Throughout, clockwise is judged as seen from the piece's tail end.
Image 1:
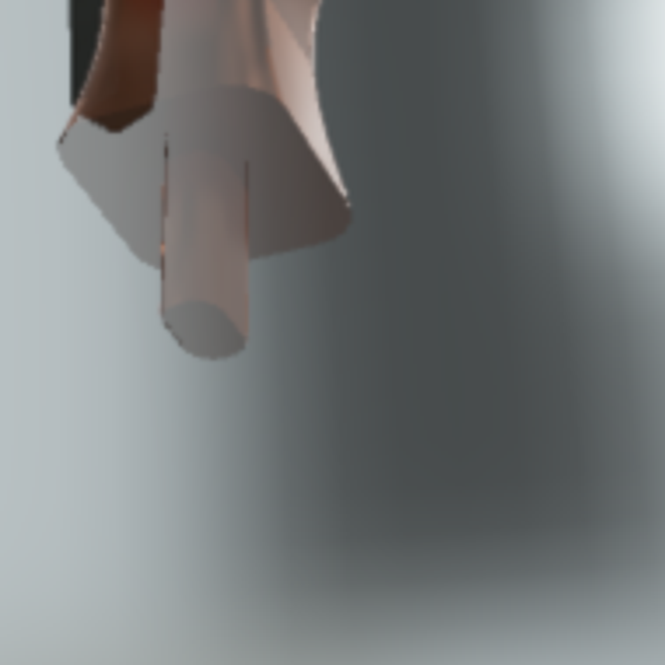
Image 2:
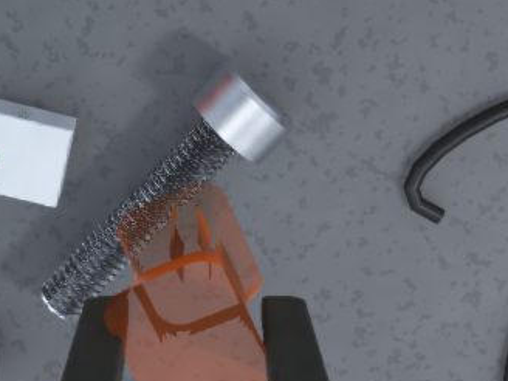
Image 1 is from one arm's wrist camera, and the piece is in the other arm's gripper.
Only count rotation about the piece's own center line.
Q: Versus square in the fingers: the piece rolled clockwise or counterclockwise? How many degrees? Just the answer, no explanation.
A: 24 deg counterclockwise
